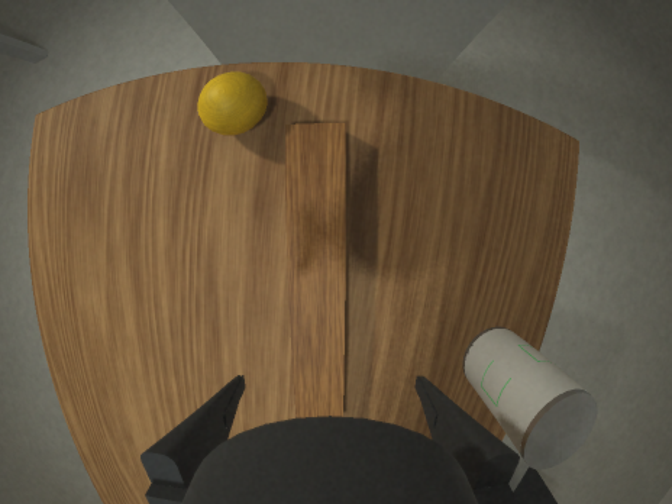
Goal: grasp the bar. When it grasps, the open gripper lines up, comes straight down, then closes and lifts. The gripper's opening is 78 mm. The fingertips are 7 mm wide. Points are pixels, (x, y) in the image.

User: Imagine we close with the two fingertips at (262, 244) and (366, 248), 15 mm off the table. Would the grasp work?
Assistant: Yes.
